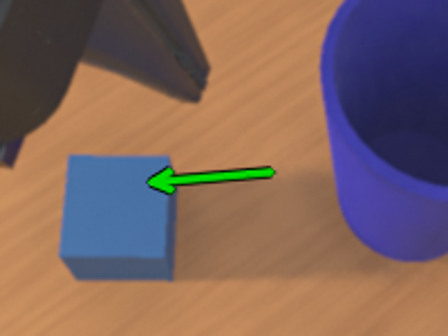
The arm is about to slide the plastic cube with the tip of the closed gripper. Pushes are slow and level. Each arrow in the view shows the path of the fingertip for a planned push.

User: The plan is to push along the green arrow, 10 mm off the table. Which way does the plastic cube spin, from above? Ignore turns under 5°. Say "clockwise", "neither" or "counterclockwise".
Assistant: counterclockwise
